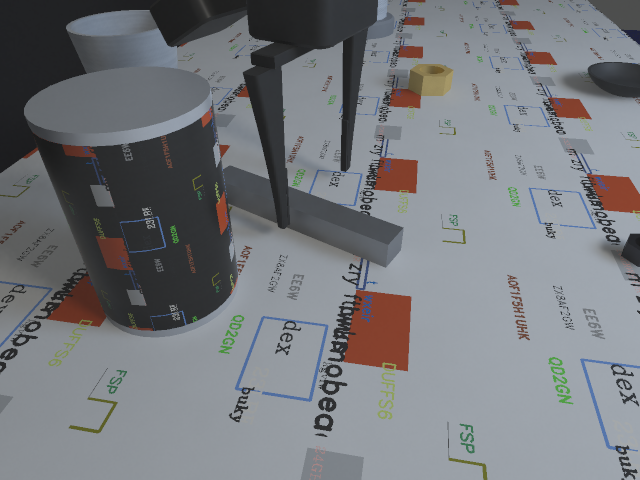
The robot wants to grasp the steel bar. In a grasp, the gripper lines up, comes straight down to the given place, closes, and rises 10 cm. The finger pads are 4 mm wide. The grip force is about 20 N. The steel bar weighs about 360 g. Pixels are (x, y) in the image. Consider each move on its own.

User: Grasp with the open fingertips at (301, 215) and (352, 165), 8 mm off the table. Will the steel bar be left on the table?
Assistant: Yes

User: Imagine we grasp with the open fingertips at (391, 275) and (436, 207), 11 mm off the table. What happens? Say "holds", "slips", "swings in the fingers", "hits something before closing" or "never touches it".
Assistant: never touches it

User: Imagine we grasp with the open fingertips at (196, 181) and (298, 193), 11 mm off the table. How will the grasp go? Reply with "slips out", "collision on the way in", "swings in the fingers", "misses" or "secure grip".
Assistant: slips out
